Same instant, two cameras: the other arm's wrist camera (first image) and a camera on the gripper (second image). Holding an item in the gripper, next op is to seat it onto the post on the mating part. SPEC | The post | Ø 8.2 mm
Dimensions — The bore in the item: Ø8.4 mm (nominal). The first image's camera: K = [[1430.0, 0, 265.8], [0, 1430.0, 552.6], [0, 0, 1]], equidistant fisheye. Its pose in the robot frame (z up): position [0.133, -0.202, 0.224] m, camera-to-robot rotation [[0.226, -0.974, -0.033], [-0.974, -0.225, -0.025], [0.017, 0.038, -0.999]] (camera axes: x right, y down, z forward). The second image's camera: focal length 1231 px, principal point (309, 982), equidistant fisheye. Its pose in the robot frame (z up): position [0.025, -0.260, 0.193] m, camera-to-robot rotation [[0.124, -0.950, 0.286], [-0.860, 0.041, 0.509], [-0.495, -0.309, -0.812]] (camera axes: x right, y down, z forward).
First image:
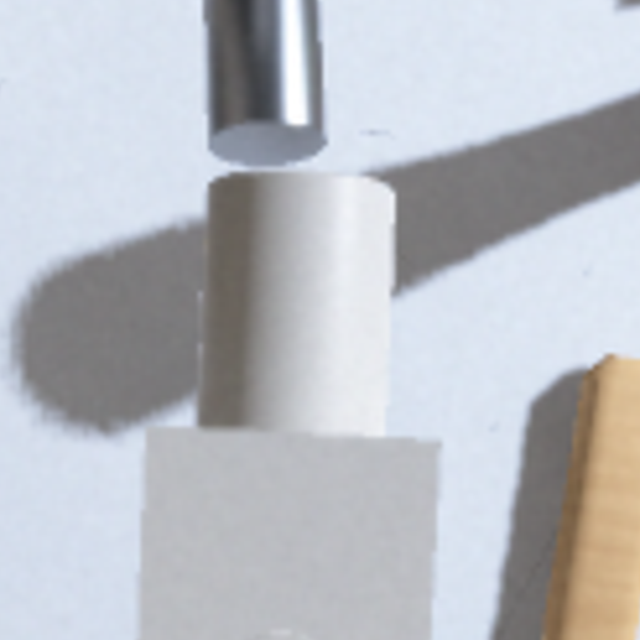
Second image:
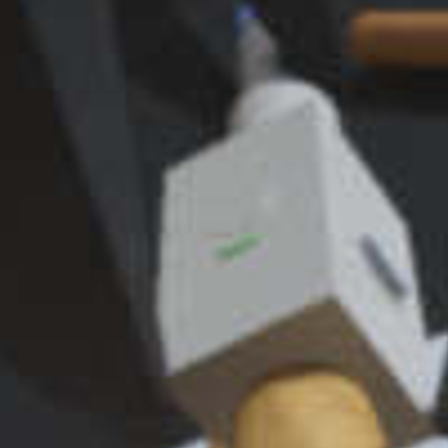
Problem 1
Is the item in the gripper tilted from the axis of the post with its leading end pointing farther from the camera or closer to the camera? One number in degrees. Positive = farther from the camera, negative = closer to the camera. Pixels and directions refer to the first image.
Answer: -10

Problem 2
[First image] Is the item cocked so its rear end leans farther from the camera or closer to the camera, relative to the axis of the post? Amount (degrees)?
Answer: Farther, 10 degrees

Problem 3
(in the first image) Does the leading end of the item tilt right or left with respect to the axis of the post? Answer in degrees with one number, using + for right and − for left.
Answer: 5

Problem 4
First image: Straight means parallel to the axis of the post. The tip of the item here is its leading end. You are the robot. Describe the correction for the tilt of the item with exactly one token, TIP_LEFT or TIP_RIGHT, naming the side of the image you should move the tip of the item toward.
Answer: TIP_LEFT

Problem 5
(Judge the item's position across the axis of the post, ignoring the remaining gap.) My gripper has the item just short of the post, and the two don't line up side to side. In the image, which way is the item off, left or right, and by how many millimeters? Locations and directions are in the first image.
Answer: Right, 2 mm

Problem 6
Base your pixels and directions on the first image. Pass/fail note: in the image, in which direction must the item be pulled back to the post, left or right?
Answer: Left
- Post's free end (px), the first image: (267, 144)
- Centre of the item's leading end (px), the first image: (301, 187)
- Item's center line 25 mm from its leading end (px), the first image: (284, 555)
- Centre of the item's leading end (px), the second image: (282, 125)
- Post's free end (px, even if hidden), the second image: (268, 128)
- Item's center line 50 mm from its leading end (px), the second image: (301, 391)
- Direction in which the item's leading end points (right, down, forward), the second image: [-0.05, -0.94, 0.35]
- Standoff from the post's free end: 3 mm
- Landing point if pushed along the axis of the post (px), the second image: (282, 117)
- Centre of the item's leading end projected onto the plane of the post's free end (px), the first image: (299, 141)

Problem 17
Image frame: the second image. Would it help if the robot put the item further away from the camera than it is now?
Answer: Yes

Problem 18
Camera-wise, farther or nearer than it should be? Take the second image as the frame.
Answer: Nearer
